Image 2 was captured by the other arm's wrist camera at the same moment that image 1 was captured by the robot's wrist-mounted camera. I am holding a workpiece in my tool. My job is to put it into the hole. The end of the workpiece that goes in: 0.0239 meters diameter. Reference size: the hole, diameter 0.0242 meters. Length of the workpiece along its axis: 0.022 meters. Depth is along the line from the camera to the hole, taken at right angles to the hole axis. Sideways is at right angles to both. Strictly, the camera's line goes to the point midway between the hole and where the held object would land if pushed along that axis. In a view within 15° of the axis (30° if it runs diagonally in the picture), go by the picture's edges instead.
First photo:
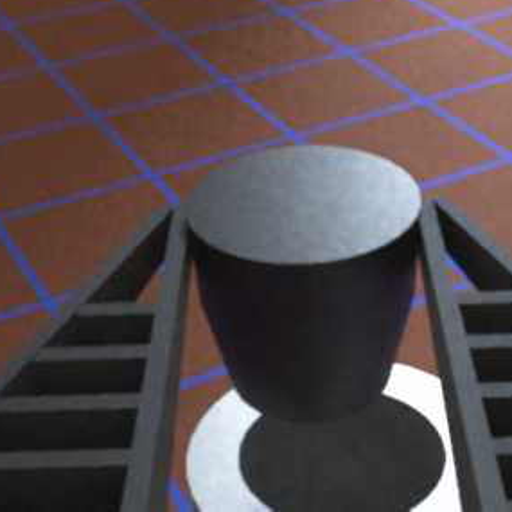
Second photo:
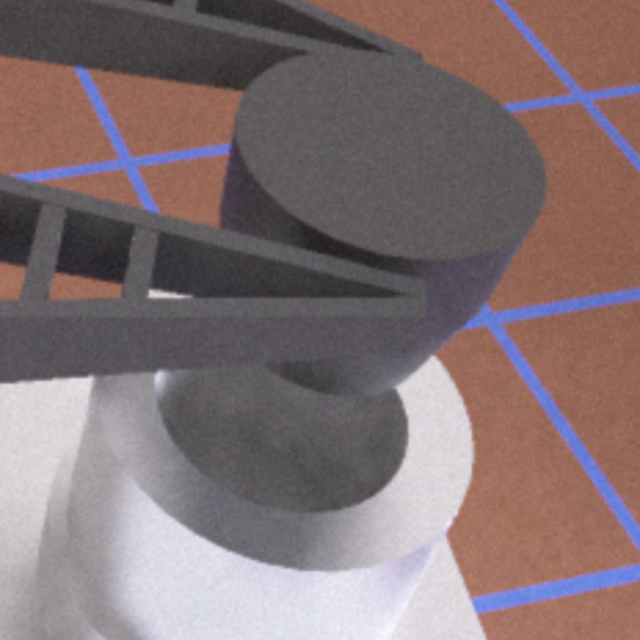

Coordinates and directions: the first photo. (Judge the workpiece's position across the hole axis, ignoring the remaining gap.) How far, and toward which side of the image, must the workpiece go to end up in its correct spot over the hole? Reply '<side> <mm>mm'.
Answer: right 3mm

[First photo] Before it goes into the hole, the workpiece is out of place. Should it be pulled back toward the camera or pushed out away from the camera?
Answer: Pulled back

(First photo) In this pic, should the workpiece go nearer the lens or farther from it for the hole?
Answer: Nearer
